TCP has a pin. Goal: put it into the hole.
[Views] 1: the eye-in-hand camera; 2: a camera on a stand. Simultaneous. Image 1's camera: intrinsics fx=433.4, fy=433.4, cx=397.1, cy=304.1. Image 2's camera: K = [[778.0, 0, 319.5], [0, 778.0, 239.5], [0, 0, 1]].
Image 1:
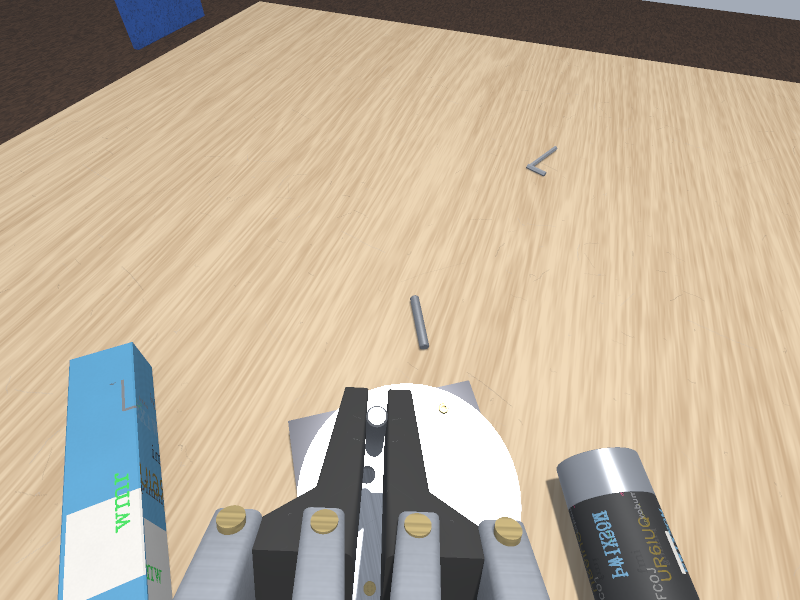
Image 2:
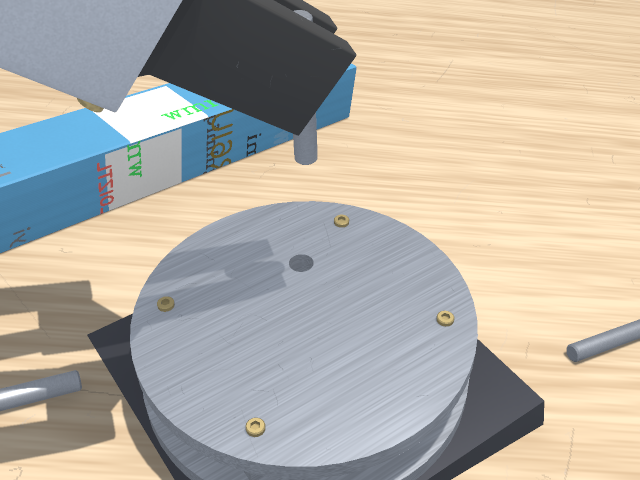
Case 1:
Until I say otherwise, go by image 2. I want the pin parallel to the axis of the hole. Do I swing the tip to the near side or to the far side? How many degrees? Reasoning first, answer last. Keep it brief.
If it were straight, the pin would be seen about 53° from end-on
It's seen about 52° from end-on
Its rear end leans 53 - 52 = 1° to the near side, so its tip points to the far side
Final answer: 1° to the near side

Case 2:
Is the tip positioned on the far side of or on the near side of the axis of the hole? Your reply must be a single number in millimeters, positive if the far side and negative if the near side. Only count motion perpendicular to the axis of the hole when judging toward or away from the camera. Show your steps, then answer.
Tip at (306, 159), hole at (301, 263)
Gap along the axis ≈ 34.9 mm
Pushed straight in, it lands at (309, 266)
Its miss has a component of 4.2 px to the near side
Scale that way ≈ 2.73 px/mm
Offset = 4.2 / 2.73 = 1.5 mm
Final answer: -1.5
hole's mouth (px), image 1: (366, 474)
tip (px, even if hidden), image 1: (374, 448)
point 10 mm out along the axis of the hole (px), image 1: (367, 469)
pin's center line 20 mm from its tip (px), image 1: (375, 432)
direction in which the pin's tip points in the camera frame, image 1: [-0.07, 0.51, 0.86]
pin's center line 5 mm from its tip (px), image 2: (305, 141)
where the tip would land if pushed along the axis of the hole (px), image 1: (372, 470)
